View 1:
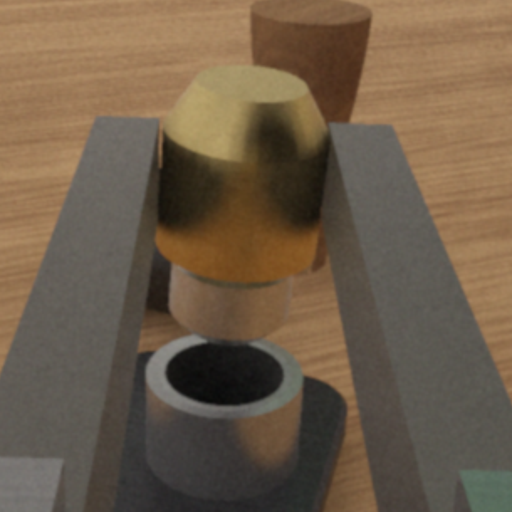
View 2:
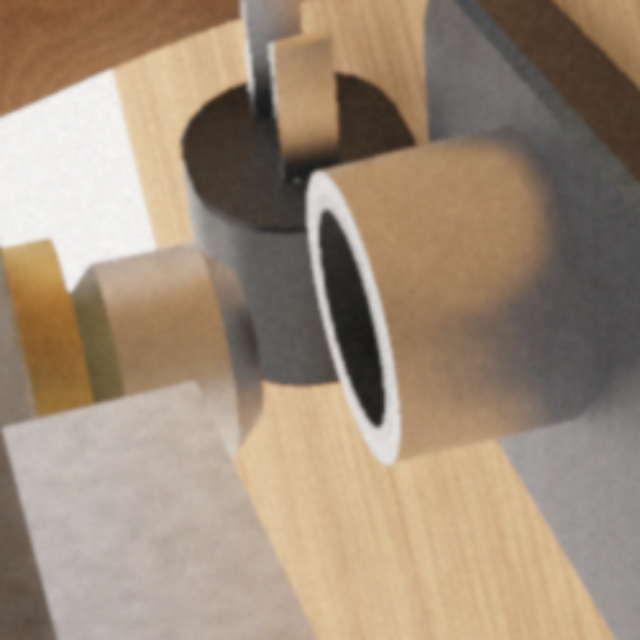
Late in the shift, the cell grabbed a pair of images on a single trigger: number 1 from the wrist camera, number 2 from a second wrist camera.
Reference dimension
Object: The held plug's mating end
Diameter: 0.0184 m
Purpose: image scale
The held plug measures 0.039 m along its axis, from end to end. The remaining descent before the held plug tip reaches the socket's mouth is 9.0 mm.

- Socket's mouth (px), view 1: (224, 372)
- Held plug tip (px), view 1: (227, 322)
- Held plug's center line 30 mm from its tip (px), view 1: (245, 142)
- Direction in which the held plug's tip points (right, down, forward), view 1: [-0.09, 0.90, 0.42]
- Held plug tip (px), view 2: (243, 343)
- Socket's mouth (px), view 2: (351, 319)
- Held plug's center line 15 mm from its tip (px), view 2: (66, 379)
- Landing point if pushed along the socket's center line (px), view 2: (350, 317)
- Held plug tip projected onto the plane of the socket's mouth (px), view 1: (225, 372)
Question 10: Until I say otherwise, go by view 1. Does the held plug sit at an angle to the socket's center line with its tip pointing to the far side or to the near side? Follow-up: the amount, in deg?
Far side, 1.7°
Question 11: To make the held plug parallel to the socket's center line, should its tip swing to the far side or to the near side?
Near side
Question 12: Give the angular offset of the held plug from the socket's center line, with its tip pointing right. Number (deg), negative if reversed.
-3.3
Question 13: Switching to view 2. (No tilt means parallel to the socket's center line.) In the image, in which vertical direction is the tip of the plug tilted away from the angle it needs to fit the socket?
Down
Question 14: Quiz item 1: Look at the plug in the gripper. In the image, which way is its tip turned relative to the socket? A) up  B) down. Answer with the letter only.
B
